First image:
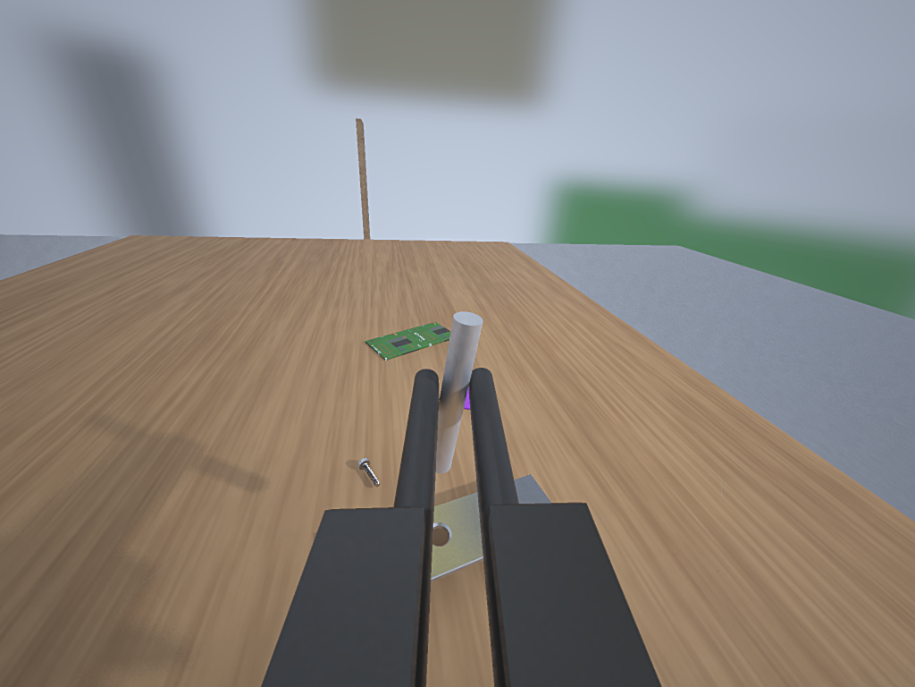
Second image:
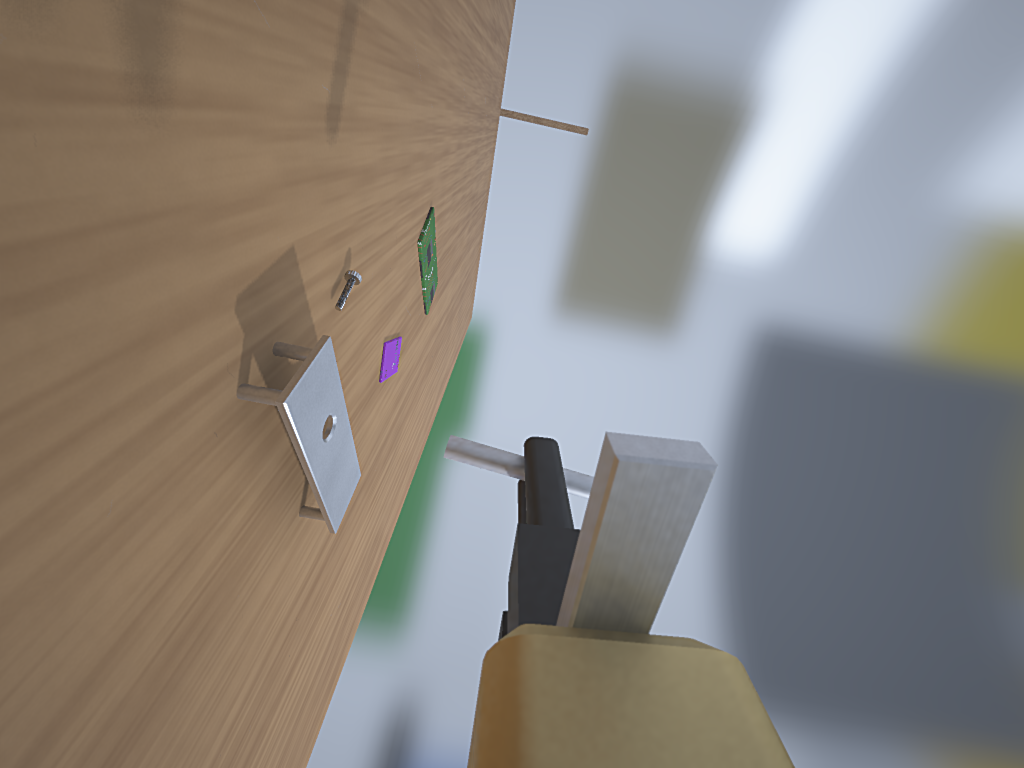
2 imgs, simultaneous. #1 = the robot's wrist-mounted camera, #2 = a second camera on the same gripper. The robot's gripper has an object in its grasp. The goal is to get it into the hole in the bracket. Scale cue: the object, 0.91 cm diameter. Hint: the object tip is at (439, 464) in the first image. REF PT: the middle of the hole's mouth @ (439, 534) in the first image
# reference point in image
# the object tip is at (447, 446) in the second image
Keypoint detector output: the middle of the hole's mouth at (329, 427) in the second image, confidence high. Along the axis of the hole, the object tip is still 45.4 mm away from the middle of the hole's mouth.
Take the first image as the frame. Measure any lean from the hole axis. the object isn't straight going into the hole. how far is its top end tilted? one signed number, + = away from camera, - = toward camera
-2°
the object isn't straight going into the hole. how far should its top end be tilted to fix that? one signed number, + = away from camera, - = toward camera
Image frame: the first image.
+2°
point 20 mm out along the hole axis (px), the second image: (381, 437)
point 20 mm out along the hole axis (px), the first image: (440, 505)
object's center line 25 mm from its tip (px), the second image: (509, 464)
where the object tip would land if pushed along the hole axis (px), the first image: (436, 534)
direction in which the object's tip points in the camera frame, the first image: [-0.16, 0.85, 0.50]
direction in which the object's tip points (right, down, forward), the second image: [-0.96, -0.29, -0.06]
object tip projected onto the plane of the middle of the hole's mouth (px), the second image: (329, 424)
